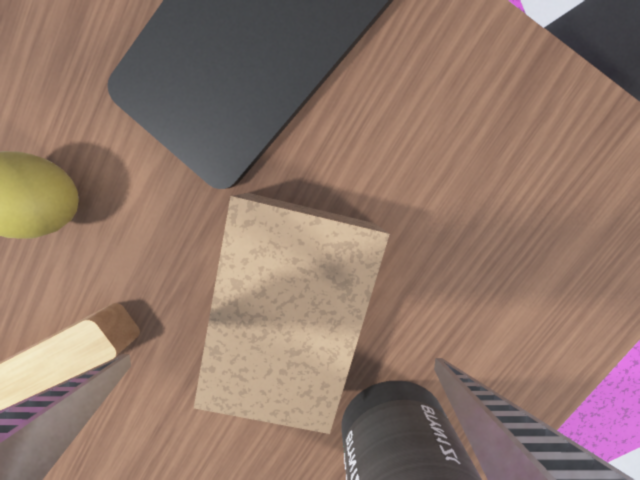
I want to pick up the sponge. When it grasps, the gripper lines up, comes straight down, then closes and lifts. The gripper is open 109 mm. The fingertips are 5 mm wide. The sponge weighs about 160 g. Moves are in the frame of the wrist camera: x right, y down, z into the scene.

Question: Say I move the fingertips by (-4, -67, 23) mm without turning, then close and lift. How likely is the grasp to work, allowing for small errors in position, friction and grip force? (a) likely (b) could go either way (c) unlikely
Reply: c

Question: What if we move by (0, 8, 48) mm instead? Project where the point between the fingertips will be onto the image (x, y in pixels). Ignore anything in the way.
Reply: (295, 337)

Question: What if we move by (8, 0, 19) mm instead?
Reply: (307, 342)

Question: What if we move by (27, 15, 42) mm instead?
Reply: (347, 356)

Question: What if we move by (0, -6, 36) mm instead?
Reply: (293, 317)
